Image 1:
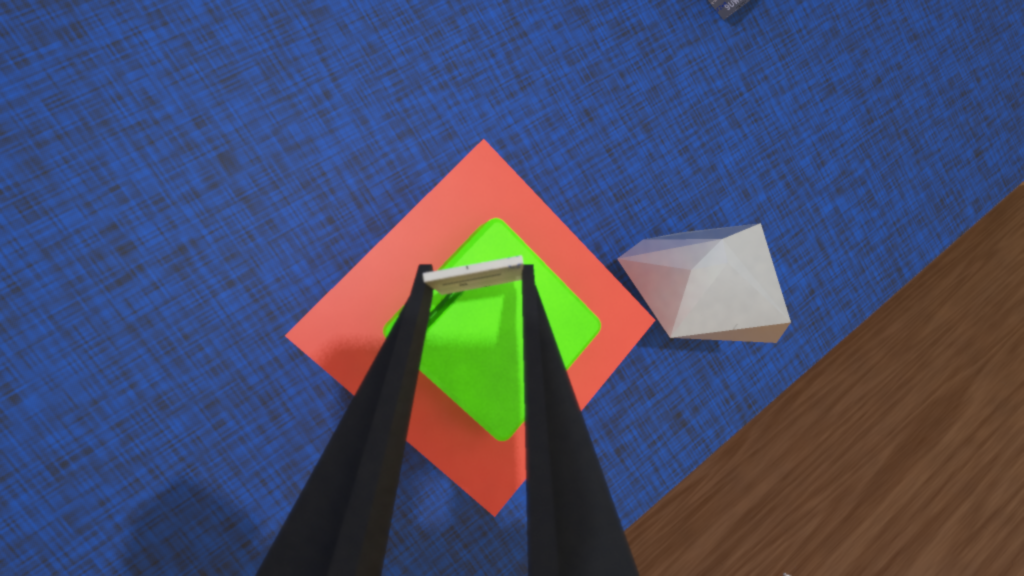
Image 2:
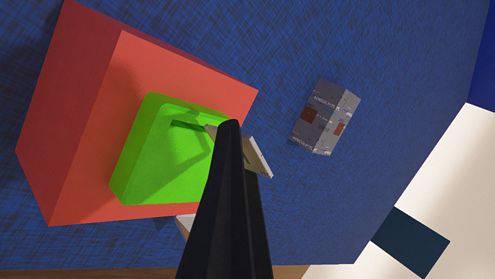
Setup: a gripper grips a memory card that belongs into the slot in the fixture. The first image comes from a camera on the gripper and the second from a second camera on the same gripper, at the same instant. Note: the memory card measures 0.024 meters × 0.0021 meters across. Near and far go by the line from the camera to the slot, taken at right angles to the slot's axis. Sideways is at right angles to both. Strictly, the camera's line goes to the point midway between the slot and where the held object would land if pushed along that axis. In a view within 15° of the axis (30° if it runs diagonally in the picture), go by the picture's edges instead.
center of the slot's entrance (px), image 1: [445, 303]
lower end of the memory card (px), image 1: [480, 284]
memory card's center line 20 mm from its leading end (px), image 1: [476, 275]
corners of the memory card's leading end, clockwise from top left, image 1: [440, 288], [519, 273], [521, 280], [441, 295]
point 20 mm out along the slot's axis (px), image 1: [458, 303]
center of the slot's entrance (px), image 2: [192, 127]
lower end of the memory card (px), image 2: [216, 143]
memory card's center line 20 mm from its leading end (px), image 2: [243, 152]
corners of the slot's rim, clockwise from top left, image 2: [173, 119], [211, 128], [209, 133], [170, 125]
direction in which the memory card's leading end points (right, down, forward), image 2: [-0.67, -0.19, 0.72]
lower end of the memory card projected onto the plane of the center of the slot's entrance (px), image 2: [205, 135]
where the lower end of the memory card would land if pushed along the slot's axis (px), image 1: [474, 285]
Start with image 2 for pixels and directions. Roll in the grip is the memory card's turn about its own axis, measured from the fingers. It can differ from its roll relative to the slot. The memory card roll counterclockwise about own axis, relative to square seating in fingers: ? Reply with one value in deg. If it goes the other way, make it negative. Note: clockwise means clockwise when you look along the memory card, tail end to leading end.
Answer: 10
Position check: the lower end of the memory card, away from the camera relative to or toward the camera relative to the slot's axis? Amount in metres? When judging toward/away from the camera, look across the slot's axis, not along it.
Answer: away, 0.0106 m
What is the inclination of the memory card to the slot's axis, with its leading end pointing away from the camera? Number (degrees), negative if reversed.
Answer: 13
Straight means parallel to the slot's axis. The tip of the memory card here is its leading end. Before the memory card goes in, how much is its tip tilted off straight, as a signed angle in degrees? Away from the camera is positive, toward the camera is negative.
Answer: +13°
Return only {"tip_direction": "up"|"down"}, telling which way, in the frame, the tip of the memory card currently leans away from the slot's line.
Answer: {"tip_direction": "down"}
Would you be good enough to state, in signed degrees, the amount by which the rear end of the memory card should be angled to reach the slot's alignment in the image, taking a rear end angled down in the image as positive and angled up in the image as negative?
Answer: +12°
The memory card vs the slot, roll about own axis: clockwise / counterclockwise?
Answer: clockwise
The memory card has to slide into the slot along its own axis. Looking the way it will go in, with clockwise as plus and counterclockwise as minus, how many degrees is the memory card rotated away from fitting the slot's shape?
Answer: +37°
